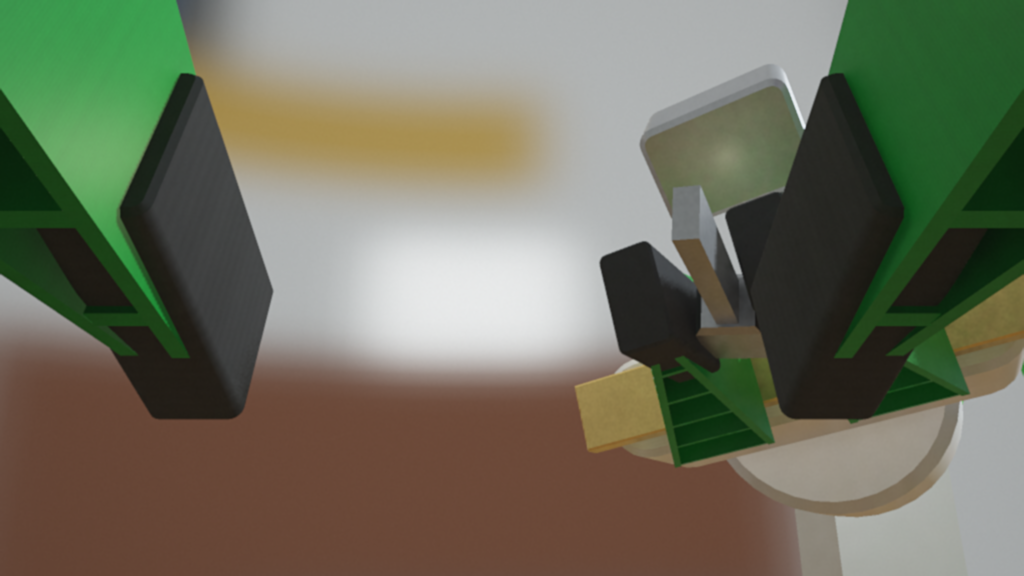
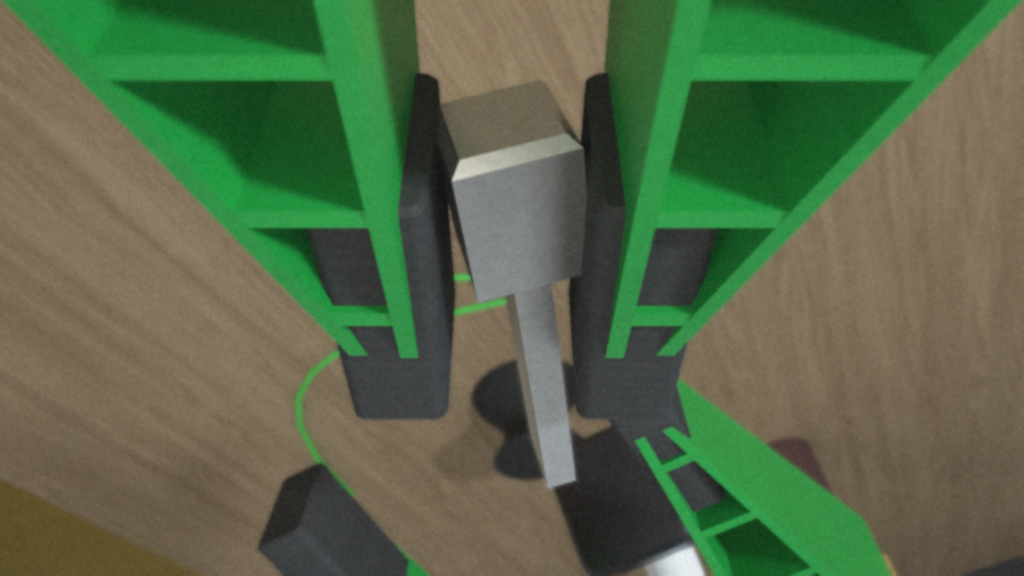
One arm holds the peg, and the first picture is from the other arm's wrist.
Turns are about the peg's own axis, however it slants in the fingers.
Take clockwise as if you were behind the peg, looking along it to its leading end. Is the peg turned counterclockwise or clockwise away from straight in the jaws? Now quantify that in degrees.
counterclockwise, 14 deg
